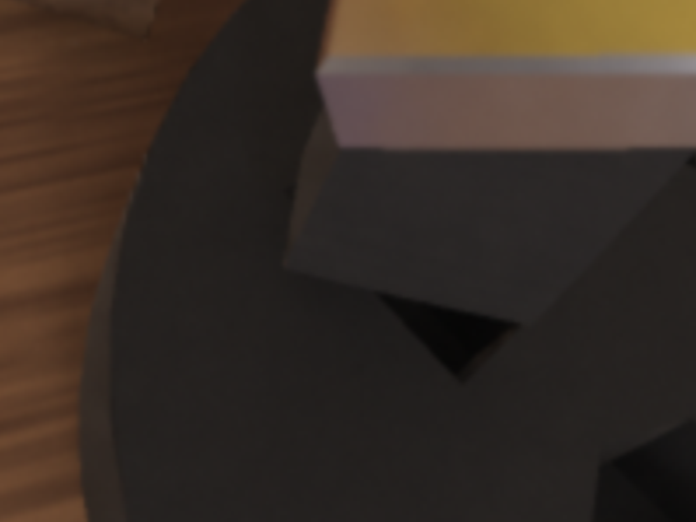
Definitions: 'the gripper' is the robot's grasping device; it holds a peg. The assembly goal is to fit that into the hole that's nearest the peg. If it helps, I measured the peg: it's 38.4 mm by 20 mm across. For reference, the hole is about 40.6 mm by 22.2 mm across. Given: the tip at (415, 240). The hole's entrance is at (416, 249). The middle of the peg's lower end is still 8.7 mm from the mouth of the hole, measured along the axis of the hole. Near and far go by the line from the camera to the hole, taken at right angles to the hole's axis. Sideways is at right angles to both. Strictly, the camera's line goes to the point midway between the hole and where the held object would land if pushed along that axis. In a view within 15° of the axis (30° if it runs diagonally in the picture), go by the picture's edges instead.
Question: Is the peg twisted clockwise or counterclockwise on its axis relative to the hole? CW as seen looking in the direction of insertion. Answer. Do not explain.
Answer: counterclockwise

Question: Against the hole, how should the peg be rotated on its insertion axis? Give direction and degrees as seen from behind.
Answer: Clockwise 37°

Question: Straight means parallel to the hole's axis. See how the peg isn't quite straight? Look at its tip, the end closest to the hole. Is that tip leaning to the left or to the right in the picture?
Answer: Right

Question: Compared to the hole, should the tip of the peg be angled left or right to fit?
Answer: Left.

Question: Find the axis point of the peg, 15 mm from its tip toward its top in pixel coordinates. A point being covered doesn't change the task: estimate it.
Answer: (447, 191)

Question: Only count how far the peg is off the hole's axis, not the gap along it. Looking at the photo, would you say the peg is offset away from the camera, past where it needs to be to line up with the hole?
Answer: No

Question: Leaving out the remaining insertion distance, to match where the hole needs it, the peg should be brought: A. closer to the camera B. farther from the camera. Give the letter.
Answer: B

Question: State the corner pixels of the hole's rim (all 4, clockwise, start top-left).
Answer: (283, 190), (376, 122), (543, 302), (462, 385)

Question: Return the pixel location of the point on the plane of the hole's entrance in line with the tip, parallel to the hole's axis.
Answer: (395, 262)
